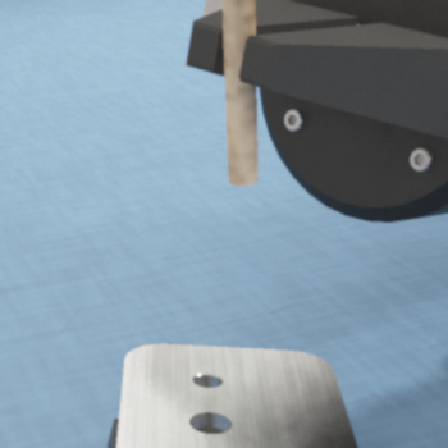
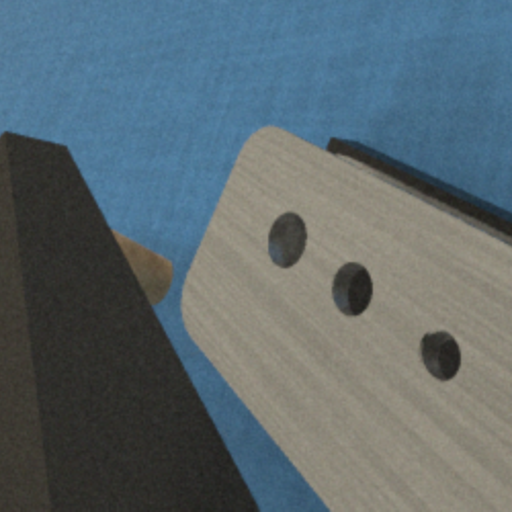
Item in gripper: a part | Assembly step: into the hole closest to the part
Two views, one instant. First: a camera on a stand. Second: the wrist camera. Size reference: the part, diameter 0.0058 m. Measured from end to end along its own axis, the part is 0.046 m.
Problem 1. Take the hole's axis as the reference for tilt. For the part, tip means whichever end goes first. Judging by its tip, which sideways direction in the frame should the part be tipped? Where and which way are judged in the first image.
Left

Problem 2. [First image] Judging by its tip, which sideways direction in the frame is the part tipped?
Right

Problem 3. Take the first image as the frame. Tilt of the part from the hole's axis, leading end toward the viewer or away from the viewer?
Away

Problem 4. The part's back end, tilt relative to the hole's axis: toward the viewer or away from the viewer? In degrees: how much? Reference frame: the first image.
4.9° toward

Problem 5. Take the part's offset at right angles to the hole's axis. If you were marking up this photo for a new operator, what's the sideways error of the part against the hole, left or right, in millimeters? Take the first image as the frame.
Right, 3.6 mm

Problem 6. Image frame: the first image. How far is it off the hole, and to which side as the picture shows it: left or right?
3.6 mm to the right
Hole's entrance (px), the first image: (207, 380)
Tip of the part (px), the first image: (243, 180)
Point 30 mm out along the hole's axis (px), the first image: (218, 248)
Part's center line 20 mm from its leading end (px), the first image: (240, 76)
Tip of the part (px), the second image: (158, 281)
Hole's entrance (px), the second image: (439, 354)
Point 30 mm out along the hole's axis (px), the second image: (264, 291)
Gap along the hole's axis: 44.3 mm
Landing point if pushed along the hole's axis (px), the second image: (425, 375)
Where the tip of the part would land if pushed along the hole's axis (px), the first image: (224, 382)
